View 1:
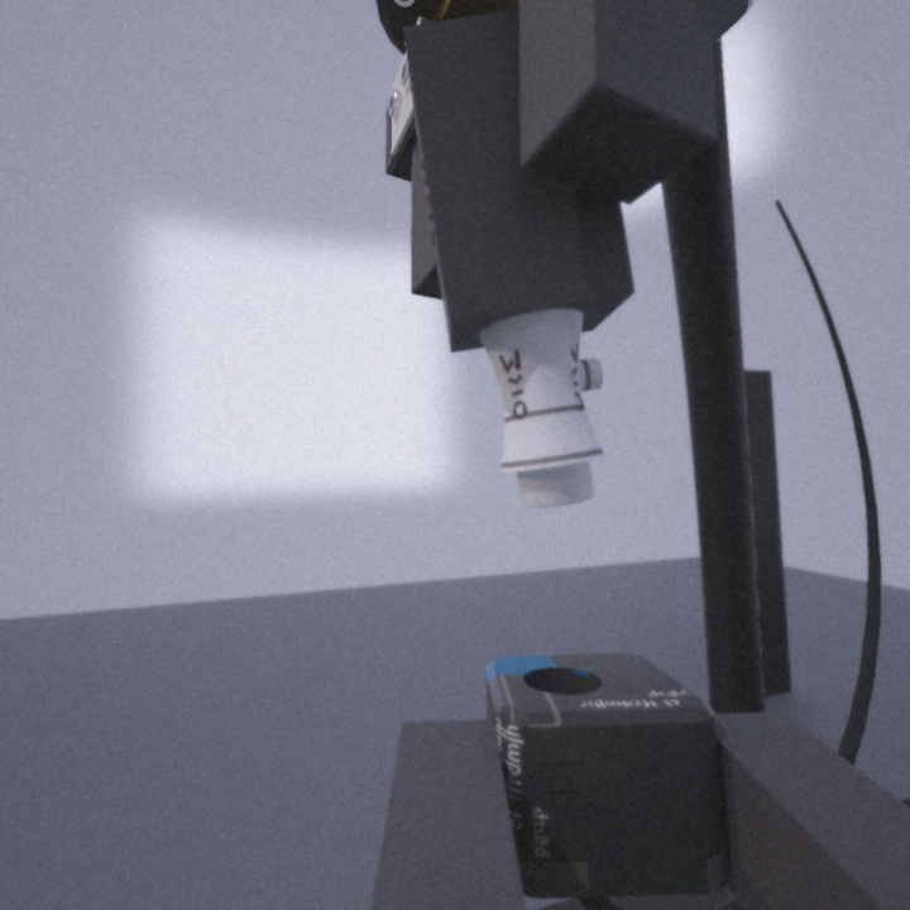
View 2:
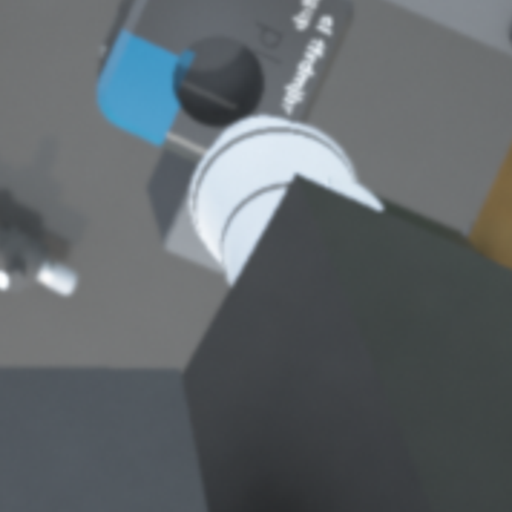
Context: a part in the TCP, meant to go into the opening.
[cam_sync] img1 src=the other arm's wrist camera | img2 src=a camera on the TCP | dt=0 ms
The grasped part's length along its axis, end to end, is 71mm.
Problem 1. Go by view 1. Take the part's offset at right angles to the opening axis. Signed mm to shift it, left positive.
0.7 mm
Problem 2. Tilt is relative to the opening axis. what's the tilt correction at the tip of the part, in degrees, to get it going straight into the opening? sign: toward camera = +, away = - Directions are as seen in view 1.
+9°
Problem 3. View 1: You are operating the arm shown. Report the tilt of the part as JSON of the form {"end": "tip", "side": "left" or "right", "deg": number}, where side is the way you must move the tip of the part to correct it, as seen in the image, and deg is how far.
{"end": "tip", "side": "left", "deg": 6}
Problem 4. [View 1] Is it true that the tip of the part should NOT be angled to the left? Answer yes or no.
no
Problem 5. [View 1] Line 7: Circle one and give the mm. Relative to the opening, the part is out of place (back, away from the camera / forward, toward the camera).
Forward, toward the camera, 2.1 mm
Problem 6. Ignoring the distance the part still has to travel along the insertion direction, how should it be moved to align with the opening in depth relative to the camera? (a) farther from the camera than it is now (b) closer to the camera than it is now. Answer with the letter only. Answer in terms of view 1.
a
